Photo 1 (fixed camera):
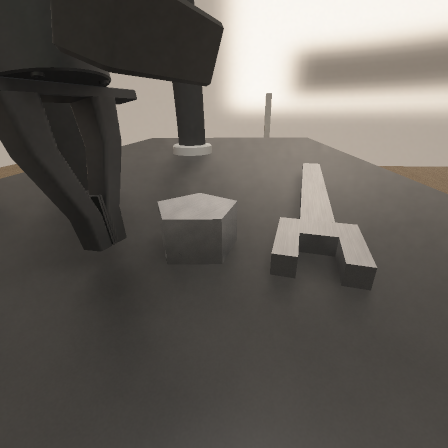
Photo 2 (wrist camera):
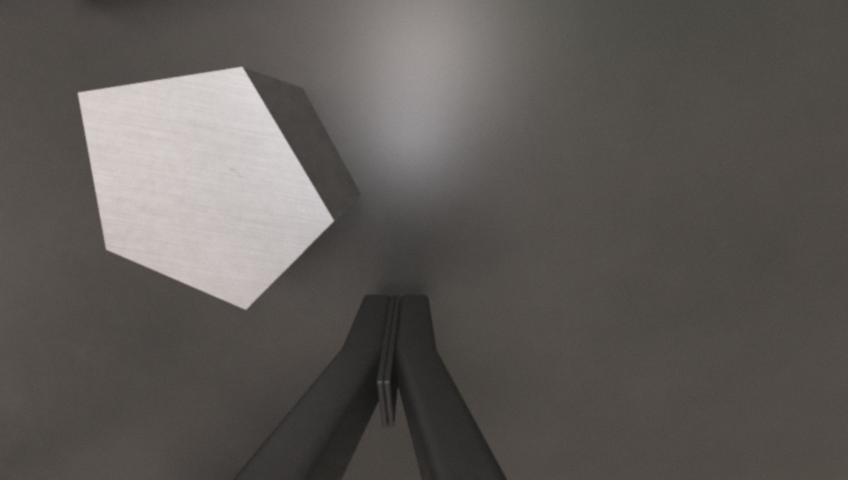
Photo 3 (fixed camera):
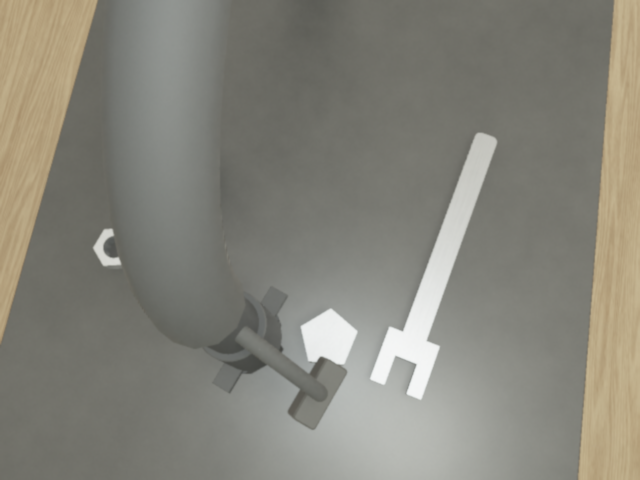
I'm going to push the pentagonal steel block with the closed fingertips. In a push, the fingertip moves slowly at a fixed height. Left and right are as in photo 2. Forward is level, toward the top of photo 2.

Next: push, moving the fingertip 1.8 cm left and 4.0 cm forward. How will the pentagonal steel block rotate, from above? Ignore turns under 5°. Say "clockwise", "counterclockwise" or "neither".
counterclockwise
